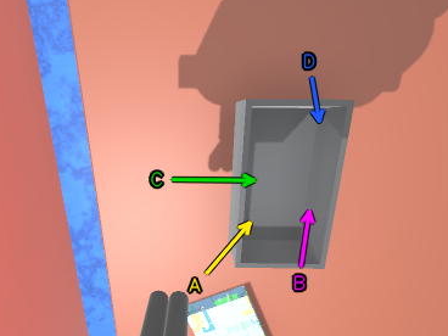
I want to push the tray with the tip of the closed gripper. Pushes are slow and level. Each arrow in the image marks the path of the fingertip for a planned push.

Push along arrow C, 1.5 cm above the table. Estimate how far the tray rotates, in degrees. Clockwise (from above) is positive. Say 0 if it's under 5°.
0
